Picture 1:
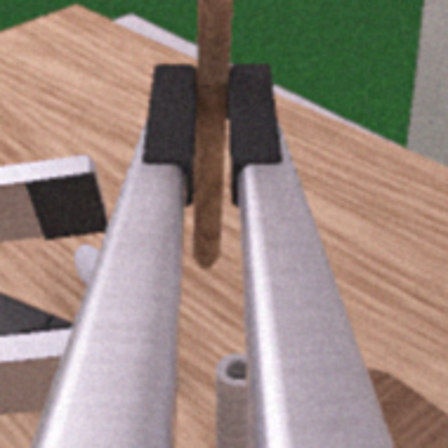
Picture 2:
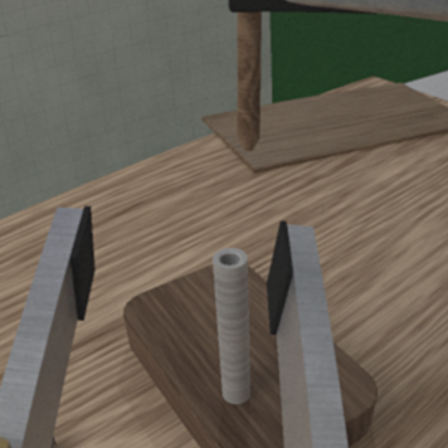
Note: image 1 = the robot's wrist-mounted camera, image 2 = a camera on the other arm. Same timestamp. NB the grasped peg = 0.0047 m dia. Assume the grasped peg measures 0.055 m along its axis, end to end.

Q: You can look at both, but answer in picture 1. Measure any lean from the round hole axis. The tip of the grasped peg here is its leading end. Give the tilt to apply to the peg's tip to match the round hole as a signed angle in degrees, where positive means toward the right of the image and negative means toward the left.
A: +2°
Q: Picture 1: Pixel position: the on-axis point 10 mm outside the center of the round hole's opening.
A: (239, 335)
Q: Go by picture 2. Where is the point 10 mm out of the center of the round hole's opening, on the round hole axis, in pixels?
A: (228, 224)
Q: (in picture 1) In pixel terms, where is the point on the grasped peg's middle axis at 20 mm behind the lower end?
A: (209, 171)
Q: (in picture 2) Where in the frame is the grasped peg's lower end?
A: (248, 149)
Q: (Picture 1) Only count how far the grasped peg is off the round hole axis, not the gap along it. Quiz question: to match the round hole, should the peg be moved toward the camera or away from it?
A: Away from it
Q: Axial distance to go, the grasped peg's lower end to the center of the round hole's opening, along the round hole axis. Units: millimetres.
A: 33 mm
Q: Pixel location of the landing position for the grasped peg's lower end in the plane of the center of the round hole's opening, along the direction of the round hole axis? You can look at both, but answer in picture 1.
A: (206, 392)
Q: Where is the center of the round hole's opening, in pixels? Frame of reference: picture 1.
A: (238, 369)
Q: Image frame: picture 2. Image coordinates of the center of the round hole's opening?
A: (230, 258)
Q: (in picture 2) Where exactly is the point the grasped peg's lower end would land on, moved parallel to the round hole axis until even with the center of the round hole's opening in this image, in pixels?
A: (252, 274)
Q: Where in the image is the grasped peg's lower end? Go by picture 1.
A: (205, 265)
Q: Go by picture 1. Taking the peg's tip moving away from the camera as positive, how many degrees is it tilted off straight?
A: 2°
